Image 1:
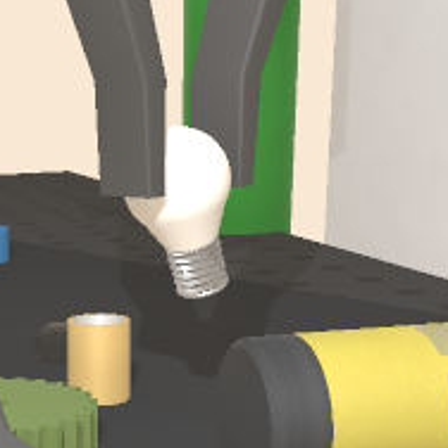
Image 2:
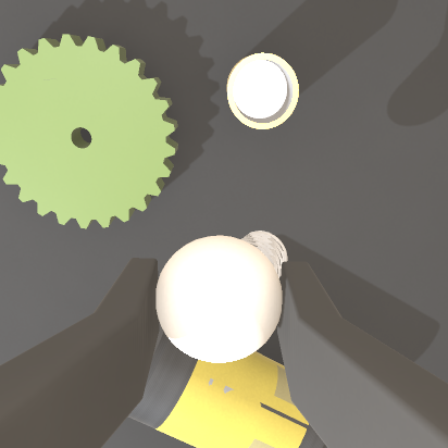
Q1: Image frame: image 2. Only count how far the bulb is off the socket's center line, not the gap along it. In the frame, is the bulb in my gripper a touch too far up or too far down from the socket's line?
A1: down
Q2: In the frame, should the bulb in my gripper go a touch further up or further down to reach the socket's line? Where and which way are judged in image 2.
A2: up
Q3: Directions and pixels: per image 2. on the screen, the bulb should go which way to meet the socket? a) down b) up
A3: b
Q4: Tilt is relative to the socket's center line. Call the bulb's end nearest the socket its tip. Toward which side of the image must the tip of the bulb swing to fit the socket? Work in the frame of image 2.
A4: Left
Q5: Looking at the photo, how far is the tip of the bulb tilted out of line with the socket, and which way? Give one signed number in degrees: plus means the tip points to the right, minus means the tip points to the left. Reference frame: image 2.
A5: 21°
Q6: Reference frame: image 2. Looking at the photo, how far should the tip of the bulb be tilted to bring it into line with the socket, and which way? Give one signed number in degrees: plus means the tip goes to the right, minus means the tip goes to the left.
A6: -21°
